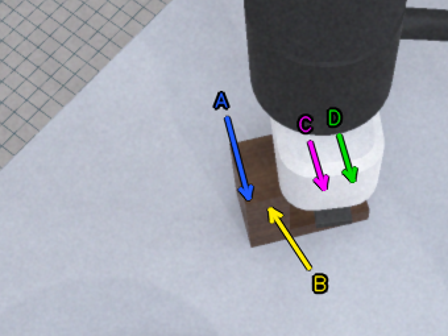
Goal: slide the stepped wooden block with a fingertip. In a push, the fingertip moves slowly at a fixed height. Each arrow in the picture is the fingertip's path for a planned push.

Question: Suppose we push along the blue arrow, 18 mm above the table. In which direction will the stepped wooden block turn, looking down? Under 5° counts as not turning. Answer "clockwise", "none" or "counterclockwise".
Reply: counterclockwise

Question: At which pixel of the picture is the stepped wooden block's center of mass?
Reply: [280, 194]

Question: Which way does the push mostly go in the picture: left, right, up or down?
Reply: down

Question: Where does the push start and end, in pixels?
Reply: From [227, 118] to [248, 198]
